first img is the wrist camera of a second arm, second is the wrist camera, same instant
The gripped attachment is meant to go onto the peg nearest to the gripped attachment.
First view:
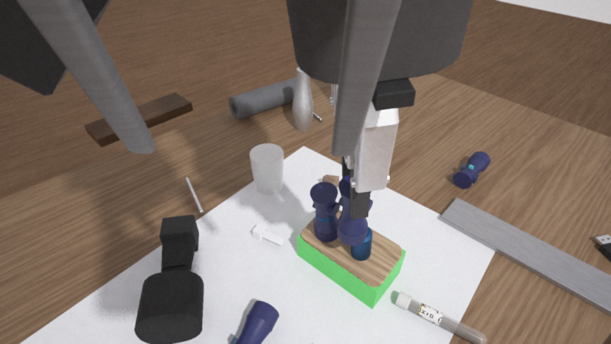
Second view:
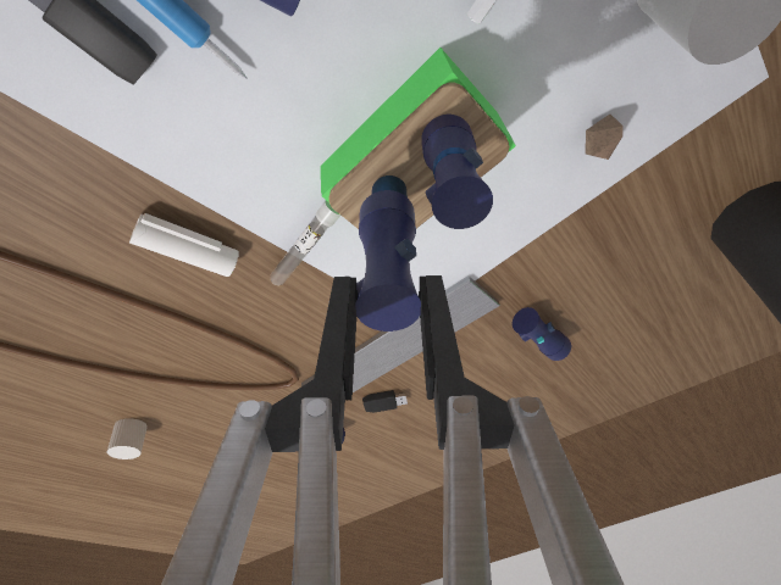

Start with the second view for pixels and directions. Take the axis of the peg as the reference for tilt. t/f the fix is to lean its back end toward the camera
true
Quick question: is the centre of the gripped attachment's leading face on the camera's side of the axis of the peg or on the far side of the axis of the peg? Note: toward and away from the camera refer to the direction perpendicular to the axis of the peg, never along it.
camera's side
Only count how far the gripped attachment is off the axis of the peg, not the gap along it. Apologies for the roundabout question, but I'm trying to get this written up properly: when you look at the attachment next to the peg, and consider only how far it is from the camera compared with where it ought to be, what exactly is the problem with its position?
It's too close to the camera
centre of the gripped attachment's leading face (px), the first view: (351, 233)
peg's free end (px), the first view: (361, 231)
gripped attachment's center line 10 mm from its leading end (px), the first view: (352, 225)
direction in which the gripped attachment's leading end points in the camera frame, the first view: [0.06, 0.68, 0.73]
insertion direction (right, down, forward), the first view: [0.09, 0.68, 0.73]
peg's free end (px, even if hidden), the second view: (390, 227)
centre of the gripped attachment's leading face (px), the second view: (387, 213)
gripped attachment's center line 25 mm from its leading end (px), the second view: (387, 254)
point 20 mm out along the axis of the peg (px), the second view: (390, 258)
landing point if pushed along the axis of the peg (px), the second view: (387, 211)
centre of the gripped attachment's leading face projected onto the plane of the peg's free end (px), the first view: (351, 234)
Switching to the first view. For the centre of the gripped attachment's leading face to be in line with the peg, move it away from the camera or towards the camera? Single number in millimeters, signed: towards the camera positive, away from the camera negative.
-2.7
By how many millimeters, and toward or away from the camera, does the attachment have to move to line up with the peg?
2.7 mm away from the camera.
